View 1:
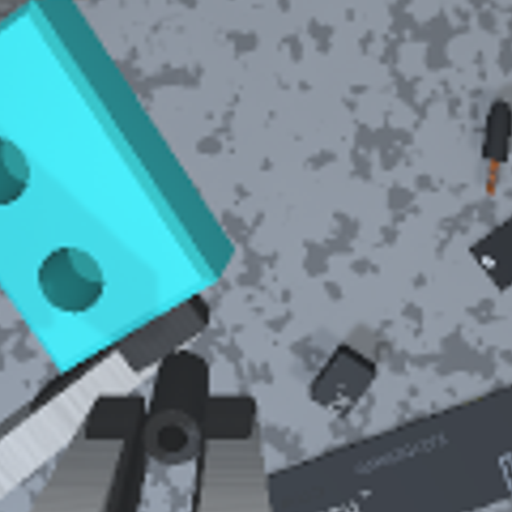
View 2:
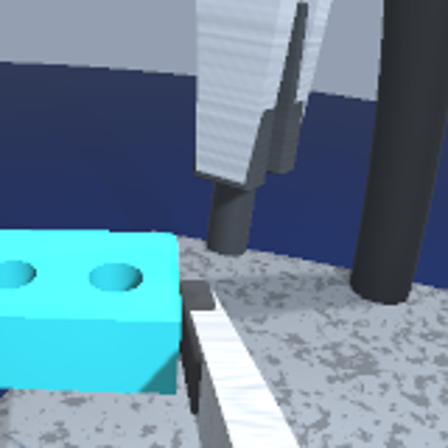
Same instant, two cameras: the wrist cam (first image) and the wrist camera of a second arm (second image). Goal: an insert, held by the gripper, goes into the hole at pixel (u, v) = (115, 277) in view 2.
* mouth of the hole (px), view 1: (70, 280)
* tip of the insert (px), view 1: (183, 374)
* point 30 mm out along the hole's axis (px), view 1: (12, 338)
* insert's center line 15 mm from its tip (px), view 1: (177, 409)
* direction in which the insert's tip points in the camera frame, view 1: [-0.03, -0.44, 0.90]
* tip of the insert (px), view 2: (225, 247)
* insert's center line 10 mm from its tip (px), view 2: (231, 207)
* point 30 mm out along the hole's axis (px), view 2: (115, 151)
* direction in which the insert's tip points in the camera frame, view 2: [-0.06, 0.87, 0.49]
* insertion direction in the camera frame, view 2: [0.01, 0.81, 0.58]
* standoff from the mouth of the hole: 3.2 mm
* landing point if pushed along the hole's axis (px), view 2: (224, 259)
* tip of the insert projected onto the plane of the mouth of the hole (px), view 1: (187, 368)
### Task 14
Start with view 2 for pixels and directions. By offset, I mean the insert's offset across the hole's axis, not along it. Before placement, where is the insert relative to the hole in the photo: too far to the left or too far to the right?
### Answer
It's too far to the right.
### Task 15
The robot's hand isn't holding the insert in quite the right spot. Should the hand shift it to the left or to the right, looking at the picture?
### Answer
It should shift it to the left.
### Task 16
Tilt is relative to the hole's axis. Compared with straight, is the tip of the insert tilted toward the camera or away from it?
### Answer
The tip is tilted 7° toward the camera.
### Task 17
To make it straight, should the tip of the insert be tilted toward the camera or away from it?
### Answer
The tip should be tilted 7° away from the camera.
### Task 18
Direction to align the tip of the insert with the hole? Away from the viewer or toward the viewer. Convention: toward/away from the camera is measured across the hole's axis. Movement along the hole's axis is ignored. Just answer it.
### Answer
toward
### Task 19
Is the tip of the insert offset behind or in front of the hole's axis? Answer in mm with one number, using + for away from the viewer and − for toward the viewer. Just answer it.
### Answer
10.4
